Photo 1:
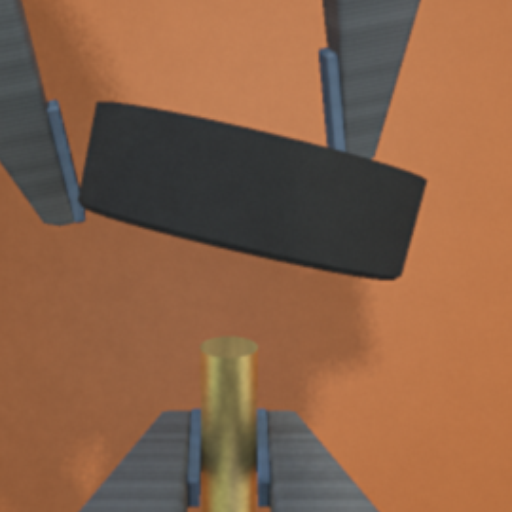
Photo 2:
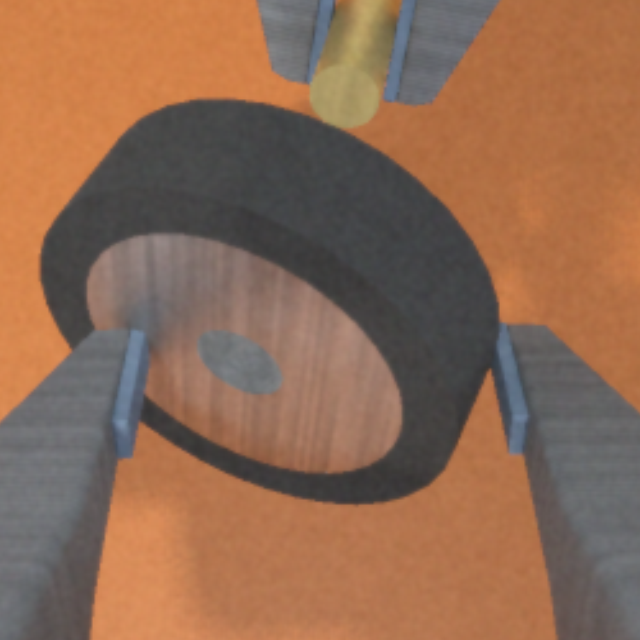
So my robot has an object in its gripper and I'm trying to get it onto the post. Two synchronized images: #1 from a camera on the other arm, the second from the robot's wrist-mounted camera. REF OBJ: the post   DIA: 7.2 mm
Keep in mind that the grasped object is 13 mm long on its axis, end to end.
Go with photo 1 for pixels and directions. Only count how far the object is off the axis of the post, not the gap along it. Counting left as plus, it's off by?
-1.3 mm
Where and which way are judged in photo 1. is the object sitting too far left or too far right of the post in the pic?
too far right
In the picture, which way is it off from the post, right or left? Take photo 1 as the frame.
right
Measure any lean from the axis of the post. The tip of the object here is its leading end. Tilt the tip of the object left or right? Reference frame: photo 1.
Right
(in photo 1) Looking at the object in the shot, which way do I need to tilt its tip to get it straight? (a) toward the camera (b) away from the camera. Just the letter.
b
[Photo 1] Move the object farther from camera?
No
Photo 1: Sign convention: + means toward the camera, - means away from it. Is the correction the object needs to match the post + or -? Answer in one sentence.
The correction is +.
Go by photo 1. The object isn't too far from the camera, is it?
Yes, it is.
